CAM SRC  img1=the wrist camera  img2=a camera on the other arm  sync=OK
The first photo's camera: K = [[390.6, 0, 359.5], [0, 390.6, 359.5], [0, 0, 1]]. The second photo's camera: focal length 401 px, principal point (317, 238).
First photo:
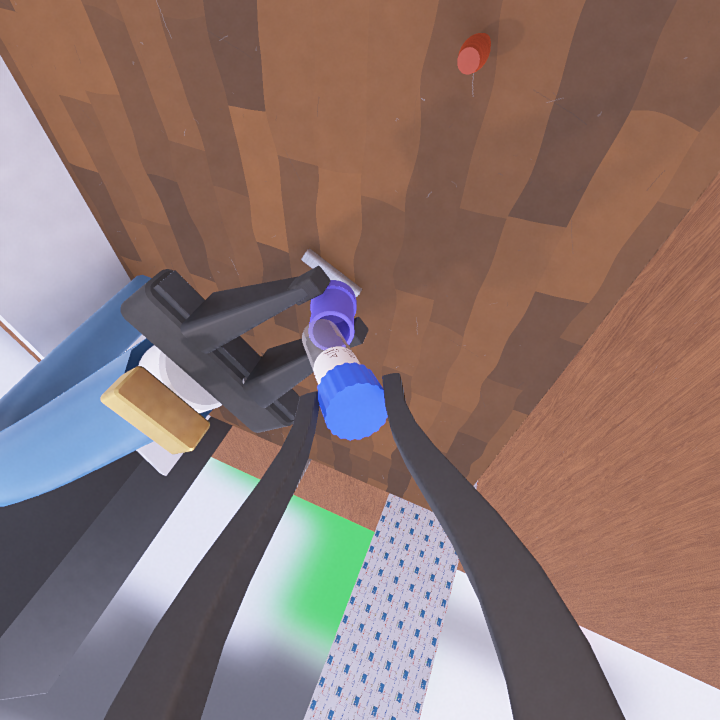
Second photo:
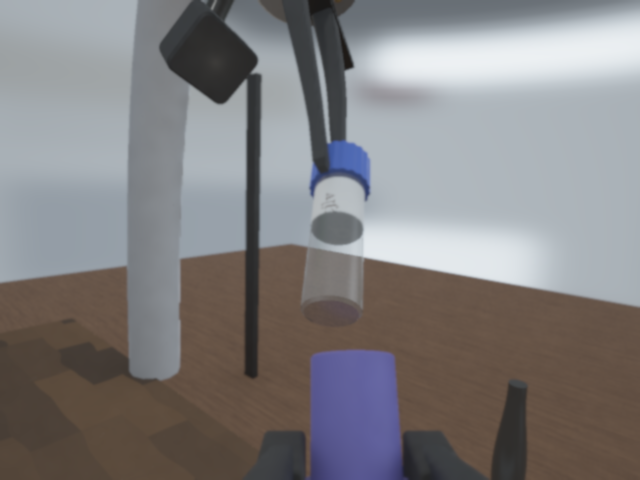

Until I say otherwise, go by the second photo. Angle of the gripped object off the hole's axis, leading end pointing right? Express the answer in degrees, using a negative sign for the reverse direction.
-3.9
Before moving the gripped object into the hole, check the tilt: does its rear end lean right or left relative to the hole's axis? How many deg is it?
Right, 3.9 degrees
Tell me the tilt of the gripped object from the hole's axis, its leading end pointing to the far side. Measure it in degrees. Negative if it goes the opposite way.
-15.0
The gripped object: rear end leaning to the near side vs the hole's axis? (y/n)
No
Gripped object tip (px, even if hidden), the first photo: (320, 336)
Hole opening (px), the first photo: (331, 332)
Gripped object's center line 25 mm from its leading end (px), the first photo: (332, 360)
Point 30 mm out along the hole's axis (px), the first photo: (328, 366)
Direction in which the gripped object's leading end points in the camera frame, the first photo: [-0.28, -0.44, 0.85]
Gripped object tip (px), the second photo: (331, 314)
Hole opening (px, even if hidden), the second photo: (352, 356)
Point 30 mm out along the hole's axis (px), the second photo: (348, 251)
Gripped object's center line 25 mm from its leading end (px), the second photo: (336, 242)
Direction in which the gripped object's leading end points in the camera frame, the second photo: [-0.08, 0.78, -0.62]
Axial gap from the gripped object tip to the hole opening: 1.1 cm
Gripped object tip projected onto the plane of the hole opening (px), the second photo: (331, 355)
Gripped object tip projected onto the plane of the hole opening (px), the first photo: (322, 325)
